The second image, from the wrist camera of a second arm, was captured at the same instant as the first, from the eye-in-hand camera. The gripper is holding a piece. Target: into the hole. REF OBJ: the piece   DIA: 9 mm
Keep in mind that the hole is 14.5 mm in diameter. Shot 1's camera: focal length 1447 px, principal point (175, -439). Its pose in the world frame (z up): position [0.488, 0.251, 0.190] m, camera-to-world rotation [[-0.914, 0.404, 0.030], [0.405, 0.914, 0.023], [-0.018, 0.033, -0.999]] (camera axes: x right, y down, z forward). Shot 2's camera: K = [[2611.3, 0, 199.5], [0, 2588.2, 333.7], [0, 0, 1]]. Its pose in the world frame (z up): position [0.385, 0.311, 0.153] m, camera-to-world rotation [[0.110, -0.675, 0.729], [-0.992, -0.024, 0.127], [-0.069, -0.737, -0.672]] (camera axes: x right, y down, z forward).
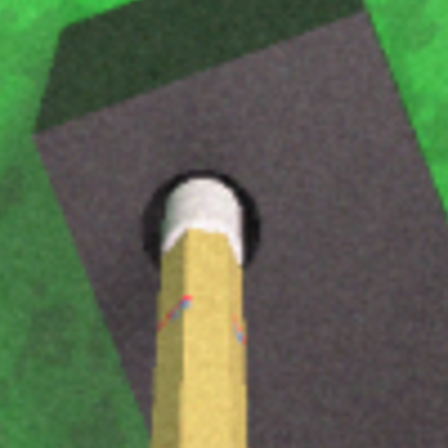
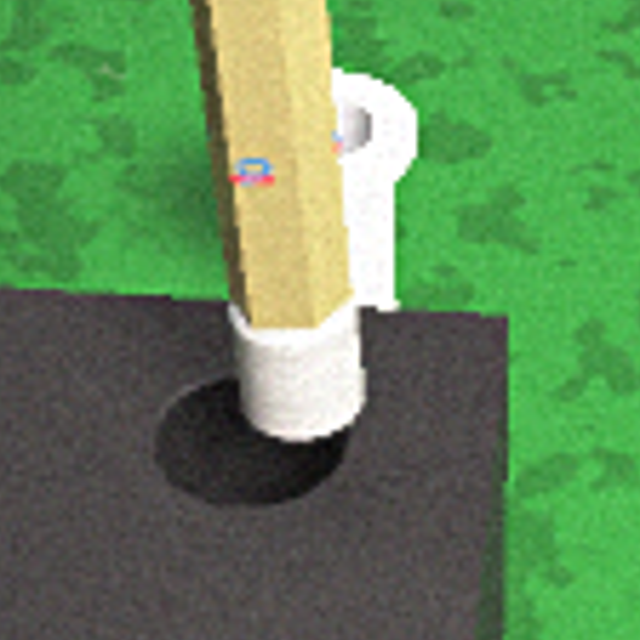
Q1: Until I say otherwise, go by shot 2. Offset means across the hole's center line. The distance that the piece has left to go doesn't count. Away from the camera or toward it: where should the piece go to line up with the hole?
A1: Away from it
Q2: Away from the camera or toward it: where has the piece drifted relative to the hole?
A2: Toward it
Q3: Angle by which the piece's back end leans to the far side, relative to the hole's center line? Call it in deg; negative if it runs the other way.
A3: 2
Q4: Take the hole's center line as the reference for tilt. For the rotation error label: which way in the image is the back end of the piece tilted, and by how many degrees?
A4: Left, 2°
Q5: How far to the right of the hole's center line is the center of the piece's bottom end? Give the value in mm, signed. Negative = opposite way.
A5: 4.2
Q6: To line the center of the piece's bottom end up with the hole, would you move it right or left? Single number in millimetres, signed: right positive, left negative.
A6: -4.2
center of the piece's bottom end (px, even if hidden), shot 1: (202, 211)
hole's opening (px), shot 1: (201, 230)
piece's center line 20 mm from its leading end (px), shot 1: (201, 311)
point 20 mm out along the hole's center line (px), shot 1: (201, 319)
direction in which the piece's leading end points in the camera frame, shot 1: [0.03, -0.08, 1.00]
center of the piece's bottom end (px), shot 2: (303, 407)
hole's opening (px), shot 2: (249, 436)
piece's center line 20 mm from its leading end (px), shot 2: (279, 194)
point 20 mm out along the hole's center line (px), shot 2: (234, 236)
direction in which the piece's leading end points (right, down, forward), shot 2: [0.11, 0.76, 0.65]
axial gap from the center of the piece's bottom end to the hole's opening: 5.3 mm
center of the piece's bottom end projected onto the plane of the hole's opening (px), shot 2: (306, 457)
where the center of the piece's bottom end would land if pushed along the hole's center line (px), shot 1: (202, 190)
